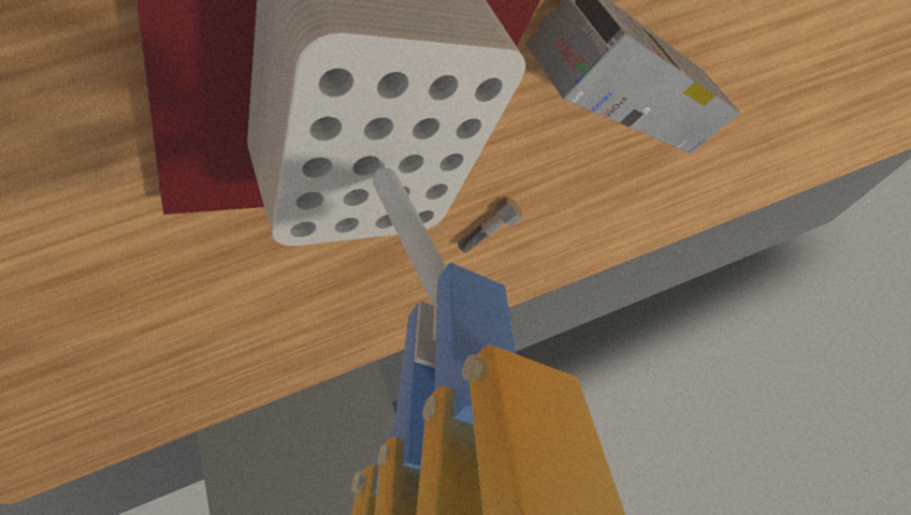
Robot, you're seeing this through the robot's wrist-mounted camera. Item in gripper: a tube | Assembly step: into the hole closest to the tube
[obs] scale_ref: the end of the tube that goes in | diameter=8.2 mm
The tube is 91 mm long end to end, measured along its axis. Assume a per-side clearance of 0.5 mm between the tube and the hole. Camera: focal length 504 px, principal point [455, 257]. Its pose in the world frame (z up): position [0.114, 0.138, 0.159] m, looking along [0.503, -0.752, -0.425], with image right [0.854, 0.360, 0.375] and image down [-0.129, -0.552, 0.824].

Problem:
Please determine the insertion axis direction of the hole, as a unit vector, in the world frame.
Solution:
[0.00, 0.00, -1.00]
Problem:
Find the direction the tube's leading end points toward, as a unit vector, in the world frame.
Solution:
[-0.02, -0.10, -0.99]
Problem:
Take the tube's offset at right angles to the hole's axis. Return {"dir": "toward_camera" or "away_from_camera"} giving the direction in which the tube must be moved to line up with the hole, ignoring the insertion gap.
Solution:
{"dir": "toward_camera"}
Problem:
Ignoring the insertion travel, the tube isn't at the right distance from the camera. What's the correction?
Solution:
Bring it closer to the camera.
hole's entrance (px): [366, 165]
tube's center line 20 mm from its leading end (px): [404, 217]
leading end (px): [381, 172]
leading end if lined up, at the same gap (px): [368, 171]
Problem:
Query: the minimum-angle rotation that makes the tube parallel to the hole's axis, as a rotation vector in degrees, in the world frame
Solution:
[6, -1, 0]
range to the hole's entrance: 16.5 cm
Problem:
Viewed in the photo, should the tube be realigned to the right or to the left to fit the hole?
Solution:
Left
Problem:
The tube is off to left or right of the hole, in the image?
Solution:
Right
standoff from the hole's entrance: 2.4 mm
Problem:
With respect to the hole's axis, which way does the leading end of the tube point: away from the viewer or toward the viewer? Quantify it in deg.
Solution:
5° away
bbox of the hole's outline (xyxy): [352, 155, 380, 175]
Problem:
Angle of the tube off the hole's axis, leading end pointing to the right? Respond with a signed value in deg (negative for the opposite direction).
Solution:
-4
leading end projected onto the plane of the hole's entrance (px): [378, 166]
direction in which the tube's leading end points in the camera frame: [-0.42, -0.76, 0.49]
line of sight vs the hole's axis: 52°
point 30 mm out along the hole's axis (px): [397, 242]
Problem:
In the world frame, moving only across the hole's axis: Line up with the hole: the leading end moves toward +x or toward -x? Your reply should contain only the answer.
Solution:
-x
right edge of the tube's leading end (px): [386, 169]
